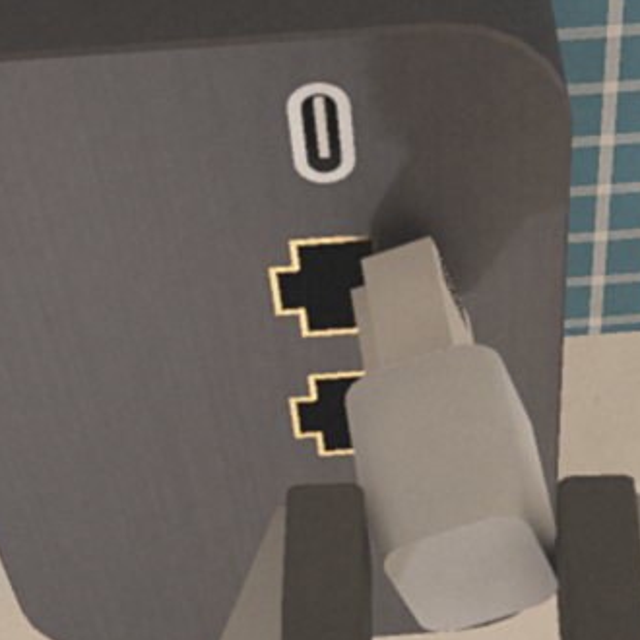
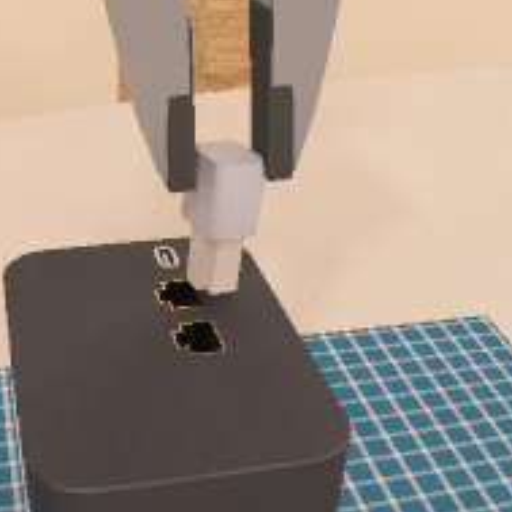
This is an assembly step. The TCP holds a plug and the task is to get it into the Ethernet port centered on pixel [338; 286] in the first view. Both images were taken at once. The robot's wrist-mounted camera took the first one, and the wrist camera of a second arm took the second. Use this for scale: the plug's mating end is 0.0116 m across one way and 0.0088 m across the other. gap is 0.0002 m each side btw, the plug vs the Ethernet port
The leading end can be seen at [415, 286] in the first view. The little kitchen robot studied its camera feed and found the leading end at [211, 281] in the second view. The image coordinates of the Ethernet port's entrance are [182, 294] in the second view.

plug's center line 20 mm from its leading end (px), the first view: [448, 455]
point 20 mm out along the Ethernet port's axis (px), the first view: [347, 454]
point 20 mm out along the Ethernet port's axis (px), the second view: [184, 216]
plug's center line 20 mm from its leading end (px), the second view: [221, 204]
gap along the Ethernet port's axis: 1.9 mm
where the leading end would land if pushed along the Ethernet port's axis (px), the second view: [211, 288]
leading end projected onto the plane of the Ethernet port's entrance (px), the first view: [414, 271]
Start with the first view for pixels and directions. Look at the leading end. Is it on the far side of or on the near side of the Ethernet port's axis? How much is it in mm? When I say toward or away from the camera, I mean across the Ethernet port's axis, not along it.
1.3 mm to the near side
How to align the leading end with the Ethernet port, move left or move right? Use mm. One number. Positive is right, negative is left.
-7.1
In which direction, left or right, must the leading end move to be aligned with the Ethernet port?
left
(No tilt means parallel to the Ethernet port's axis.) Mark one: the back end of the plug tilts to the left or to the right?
right
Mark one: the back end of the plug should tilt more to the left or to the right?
left
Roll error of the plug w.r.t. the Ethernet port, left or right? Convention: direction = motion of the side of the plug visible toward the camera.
left
